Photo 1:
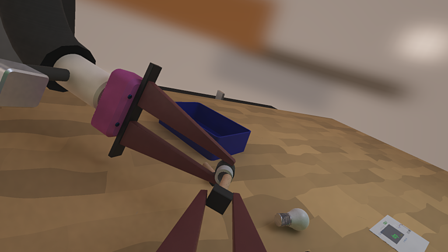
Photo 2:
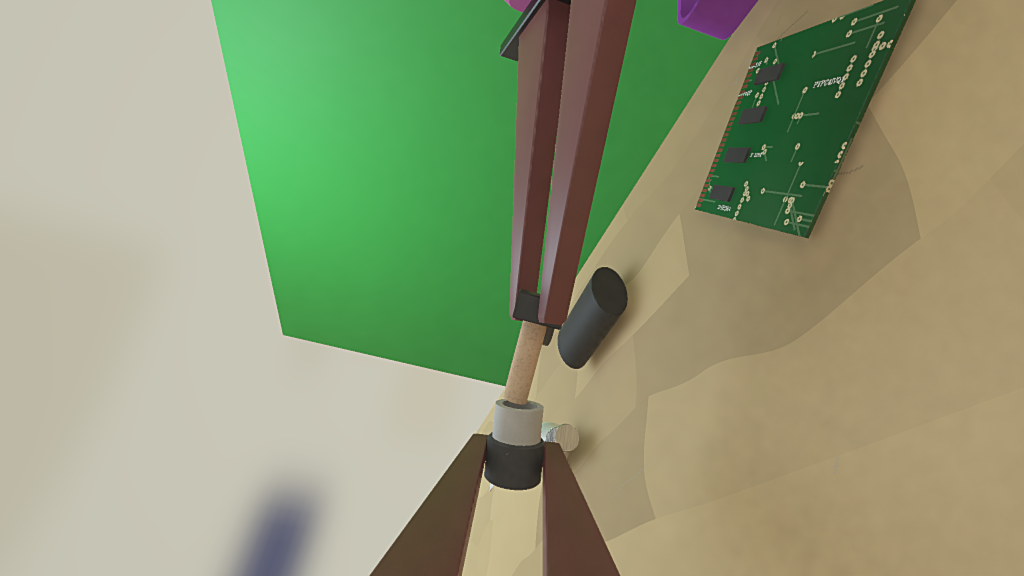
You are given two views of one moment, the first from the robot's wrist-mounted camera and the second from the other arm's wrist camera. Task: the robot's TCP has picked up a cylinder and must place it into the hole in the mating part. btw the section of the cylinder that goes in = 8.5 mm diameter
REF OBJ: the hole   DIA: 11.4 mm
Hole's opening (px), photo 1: [223, 177]
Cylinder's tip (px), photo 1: [227, 178]
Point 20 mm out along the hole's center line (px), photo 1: [221, 187]
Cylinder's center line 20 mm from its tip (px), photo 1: [222, 189]
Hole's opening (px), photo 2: [519, 404]
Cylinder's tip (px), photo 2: [514, 399]
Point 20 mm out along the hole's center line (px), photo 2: [525, 346]
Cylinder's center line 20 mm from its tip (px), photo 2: [529, 344]
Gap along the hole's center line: 0.8 mm
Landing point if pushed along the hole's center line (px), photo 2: [514, 401]
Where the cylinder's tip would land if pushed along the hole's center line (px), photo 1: [227, 177]

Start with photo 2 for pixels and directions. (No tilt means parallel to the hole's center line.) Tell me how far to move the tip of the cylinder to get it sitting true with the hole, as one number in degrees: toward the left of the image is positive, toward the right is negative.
-9°

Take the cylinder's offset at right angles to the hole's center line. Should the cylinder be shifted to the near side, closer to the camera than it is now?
Yes

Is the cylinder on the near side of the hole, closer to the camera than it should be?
No

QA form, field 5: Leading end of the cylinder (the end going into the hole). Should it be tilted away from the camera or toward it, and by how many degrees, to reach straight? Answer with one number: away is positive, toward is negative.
-3°
